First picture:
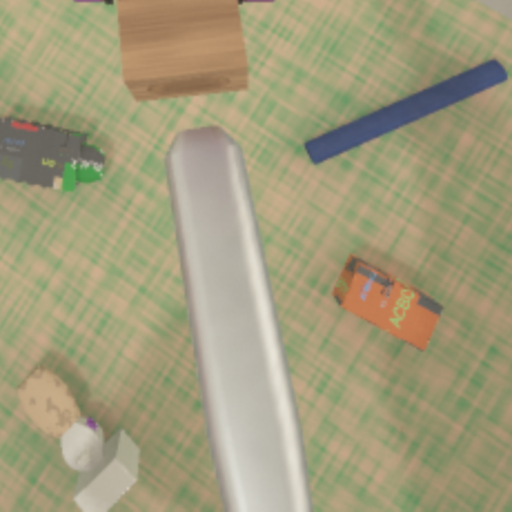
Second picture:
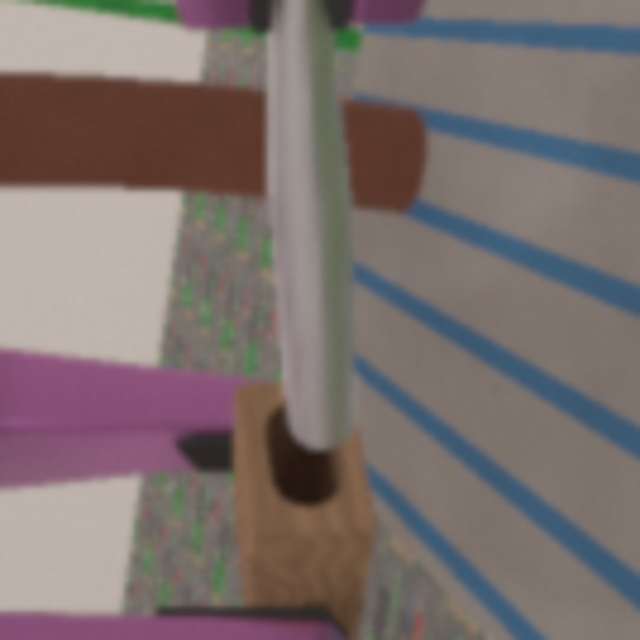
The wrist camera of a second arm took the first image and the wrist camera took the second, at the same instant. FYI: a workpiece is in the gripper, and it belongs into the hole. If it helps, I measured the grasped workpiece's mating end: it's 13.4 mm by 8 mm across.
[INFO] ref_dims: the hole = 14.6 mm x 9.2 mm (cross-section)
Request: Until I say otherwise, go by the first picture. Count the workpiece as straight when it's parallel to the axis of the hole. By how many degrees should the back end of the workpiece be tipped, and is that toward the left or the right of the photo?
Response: 3°, toward the left.

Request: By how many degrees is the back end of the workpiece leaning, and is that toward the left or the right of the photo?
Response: 3°, toward the right.

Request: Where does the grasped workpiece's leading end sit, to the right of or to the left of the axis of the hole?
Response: Right
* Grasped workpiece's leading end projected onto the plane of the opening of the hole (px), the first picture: (192, 87)
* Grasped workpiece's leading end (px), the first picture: (198, 131)
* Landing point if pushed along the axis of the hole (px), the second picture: (316, 447)
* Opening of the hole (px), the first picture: (188, 85)

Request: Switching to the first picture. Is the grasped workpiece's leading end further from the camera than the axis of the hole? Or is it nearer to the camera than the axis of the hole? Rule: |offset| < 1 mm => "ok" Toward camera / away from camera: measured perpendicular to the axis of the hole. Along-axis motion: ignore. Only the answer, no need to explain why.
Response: Further
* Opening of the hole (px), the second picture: (303, 452)

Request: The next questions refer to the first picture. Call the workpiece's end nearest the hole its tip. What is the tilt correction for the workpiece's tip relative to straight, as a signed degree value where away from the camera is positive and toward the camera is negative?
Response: -4°
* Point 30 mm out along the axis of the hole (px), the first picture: (211, 271)
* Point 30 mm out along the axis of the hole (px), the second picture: (313, 326)
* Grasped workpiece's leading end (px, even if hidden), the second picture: (319, 417)
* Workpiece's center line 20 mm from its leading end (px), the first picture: (221, 255)
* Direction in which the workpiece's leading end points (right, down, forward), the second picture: [0.12, 0.74, 0.67]

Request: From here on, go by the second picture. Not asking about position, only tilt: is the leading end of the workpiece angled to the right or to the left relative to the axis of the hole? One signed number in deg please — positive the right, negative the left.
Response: 4
